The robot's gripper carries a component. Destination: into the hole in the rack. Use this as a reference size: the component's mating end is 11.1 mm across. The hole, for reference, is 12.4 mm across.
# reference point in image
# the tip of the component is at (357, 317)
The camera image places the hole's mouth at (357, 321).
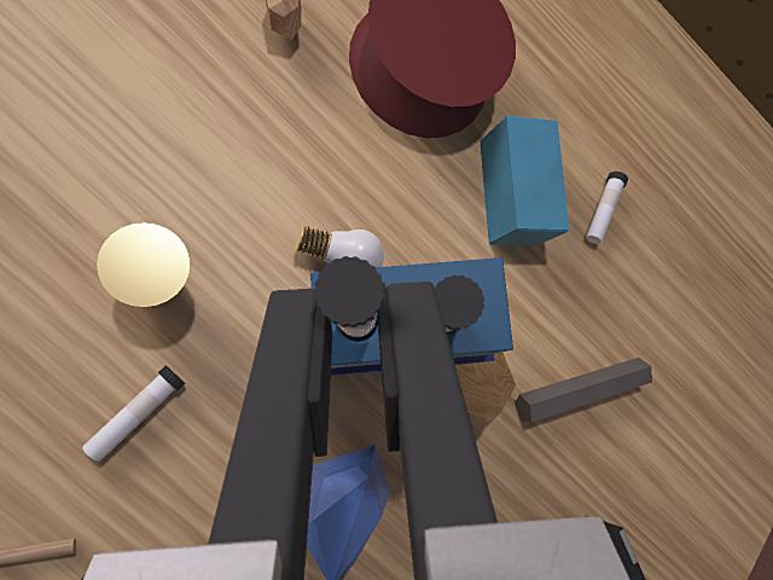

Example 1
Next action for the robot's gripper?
It's lined up and straight, so slide it straight in.

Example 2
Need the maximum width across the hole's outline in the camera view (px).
40

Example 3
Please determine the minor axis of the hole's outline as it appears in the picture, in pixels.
40

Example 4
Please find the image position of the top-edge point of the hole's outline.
(358, 301)

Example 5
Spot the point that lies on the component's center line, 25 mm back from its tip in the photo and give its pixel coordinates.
(354, 307)

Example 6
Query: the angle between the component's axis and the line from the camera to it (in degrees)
6

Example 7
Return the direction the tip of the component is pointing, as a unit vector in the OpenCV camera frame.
[-0.02, 0.15, 0.99]

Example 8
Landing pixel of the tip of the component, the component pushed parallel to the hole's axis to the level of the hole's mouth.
(357, 320)

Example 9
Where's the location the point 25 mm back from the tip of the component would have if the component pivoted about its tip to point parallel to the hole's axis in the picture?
(354, 307)
